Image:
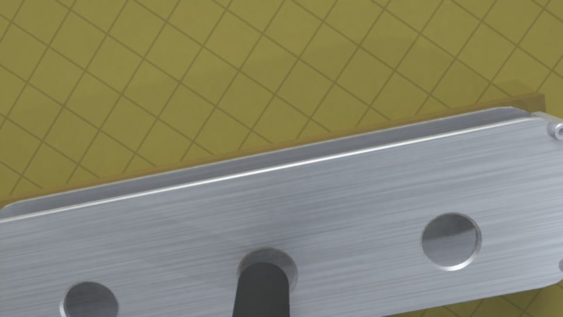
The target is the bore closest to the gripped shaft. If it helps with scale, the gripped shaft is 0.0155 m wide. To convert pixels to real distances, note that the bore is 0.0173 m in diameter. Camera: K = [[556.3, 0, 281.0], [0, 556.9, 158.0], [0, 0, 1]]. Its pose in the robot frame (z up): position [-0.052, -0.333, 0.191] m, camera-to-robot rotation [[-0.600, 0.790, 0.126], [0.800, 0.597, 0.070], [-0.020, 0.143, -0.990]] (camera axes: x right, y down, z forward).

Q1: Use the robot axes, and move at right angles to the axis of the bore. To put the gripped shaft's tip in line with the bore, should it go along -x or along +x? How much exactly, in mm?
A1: -x, 1.3 mm
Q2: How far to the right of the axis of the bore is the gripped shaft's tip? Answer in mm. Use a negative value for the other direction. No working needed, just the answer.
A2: -1.1
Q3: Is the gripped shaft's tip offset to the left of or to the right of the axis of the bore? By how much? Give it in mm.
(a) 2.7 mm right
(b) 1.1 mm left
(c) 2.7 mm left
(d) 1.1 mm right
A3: b
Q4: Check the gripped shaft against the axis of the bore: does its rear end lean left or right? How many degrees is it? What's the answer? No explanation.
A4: 0°
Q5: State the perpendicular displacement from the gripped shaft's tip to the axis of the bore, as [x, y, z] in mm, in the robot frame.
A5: [-1.3, 0.5, 0.1]
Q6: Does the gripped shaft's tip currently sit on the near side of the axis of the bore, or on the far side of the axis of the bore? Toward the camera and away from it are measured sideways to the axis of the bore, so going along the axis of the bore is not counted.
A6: Far side
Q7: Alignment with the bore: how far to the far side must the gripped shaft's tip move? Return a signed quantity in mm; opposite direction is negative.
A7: -0.8
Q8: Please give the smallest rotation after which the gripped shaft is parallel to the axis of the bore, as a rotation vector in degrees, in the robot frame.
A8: [0, 0, 0]
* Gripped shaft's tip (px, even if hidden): [263, 282]
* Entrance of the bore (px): [267, 275]
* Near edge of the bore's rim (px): [269, 249]
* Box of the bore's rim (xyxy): [239, 249, 295, 301]
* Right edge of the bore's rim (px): [295, 277]
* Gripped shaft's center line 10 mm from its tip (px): [262, 298]
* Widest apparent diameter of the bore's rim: 56 px
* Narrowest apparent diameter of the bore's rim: 51 px
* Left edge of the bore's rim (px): [239, 274]
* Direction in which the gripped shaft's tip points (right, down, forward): [0.00, -0.24, 0.97]
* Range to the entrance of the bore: 17.7 cm
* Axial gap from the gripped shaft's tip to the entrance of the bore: 3.2 mm
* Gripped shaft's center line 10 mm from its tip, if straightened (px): [262, 298]
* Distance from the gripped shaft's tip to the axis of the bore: 1.4 mm
